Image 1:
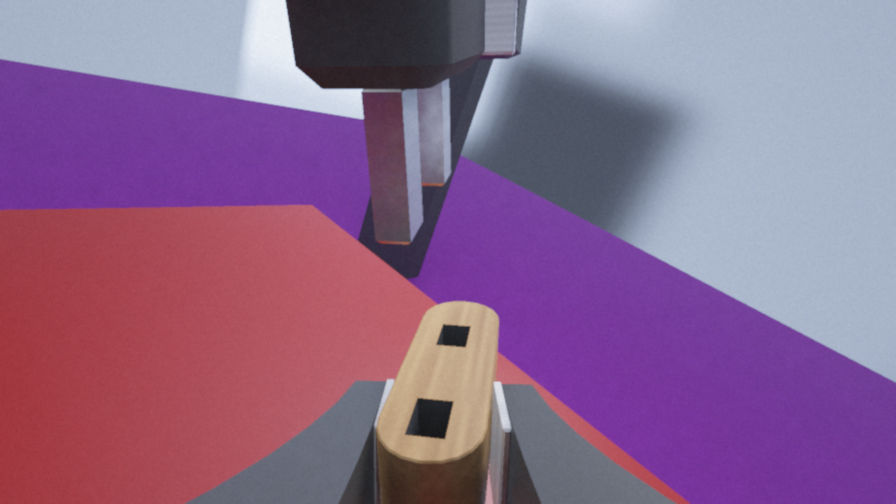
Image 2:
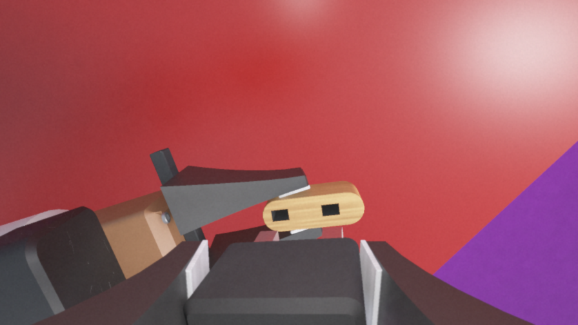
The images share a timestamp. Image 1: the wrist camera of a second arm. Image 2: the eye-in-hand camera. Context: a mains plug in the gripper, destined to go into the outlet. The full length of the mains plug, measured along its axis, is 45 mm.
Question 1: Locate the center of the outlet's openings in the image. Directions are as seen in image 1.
(443, 370)

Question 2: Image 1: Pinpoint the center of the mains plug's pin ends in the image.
(420, 203)

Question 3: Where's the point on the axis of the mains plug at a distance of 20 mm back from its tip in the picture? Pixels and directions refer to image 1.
(412, 42)

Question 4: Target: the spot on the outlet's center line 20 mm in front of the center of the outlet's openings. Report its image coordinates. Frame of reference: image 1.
(443, 250)

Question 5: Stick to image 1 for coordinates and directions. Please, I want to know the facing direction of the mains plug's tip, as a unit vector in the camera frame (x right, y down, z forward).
[0.02, 0.90, 0.43]

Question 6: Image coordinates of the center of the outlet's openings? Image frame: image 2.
(305, 212)

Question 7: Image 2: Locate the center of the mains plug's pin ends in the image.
(301, 233)

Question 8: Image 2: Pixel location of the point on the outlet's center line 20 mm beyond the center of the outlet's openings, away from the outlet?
(303, 233)

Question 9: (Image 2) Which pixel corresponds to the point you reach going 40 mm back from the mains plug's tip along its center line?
(274, 319)

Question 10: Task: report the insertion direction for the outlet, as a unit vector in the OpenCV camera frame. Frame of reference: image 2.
[0.08, -0.22, 0.97]

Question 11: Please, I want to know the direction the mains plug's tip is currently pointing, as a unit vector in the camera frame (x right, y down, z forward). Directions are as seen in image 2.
[0.18, -0.23, 0.96]

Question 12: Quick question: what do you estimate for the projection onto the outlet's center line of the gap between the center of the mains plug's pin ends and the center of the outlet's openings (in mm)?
27 mm

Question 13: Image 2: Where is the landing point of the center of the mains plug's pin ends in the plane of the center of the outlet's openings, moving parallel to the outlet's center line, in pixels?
(303, 205)

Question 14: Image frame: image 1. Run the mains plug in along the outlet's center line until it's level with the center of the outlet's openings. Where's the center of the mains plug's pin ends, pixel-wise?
(424, 369)

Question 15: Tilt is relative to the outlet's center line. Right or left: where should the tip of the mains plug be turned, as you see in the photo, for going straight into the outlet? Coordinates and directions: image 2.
left

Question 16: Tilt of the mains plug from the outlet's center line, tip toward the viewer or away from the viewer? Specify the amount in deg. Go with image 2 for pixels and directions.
Toward, 1°

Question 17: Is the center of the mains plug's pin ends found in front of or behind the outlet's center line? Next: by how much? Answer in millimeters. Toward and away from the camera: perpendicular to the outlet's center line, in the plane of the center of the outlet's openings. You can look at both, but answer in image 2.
In front, 3 mm

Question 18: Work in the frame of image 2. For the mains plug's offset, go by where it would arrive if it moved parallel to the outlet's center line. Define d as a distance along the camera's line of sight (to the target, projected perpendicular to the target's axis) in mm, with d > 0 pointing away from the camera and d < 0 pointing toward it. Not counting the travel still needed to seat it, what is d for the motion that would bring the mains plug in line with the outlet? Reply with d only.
3

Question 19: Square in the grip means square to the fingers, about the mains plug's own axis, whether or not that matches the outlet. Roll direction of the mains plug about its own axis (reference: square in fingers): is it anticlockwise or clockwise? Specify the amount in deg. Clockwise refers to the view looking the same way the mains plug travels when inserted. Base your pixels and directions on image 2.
Anticlockwise, 9°

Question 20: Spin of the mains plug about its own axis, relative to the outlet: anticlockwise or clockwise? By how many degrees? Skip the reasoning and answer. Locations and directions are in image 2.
0°
